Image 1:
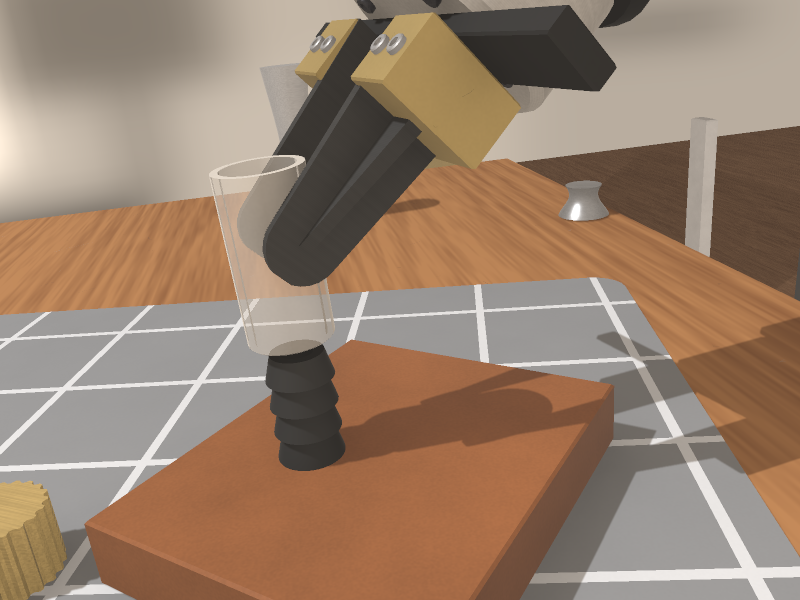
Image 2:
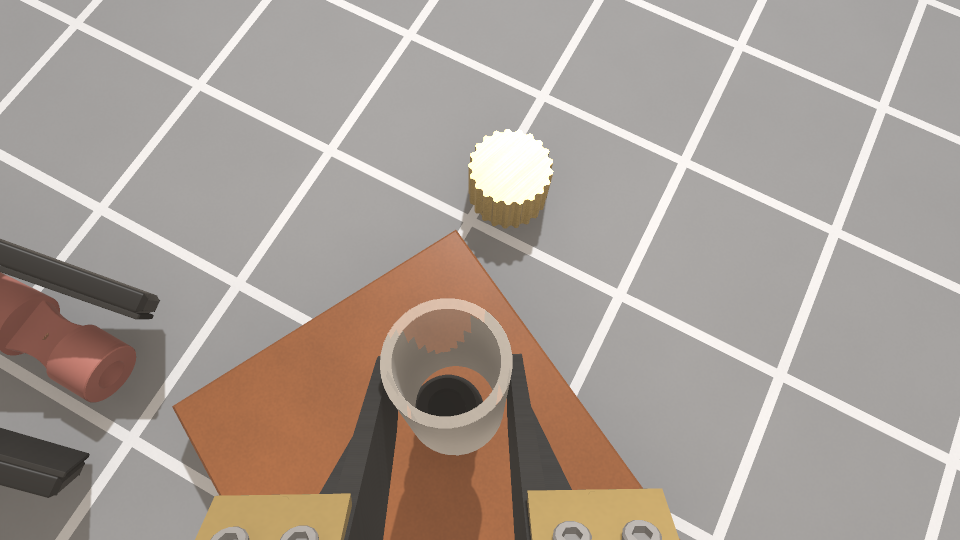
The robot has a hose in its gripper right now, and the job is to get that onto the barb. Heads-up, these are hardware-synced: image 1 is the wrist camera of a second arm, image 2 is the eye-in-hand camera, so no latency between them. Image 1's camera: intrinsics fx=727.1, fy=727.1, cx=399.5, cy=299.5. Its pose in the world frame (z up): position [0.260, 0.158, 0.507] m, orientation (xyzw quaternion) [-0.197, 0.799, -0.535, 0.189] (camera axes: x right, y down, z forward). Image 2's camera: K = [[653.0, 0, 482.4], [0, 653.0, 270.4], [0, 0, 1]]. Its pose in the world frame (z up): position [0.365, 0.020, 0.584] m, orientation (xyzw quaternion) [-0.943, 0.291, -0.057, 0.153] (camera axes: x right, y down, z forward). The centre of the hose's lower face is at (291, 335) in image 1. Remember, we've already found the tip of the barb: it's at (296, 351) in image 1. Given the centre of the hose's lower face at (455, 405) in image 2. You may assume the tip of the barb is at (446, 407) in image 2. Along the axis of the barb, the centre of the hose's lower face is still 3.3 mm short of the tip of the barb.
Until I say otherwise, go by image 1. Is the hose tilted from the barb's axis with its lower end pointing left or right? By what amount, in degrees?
right, 2°
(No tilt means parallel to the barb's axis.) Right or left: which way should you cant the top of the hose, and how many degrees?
Right, 2 degrees
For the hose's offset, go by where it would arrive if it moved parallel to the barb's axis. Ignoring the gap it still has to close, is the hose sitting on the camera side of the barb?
No
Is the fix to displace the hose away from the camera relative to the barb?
No
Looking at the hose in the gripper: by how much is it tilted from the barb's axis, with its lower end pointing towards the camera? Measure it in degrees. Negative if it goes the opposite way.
-1
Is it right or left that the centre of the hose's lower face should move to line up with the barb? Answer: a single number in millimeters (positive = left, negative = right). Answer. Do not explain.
-0.5
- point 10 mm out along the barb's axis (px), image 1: (290, 313)
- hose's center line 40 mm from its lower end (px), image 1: (259, 174)
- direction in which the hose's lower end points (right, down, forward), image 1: [0.13, 0.91, 0.38]
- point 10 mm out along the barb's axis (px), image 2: (445, 401)
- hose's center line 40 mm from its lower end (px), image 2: (446, 363)
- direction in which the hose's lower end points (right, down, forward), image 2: [0.00, 0.36, 0.93]
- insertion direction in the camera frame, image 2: [-0.02, 0.32, 0.95]
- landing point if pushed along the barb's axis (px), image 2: (455, 407)
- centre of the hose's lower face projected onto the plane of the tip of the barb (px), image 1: (293, 348)
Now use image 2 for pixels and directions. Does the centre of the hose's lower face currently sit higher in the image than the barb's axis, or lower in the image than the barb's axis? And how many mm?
higher, 0.1 mm
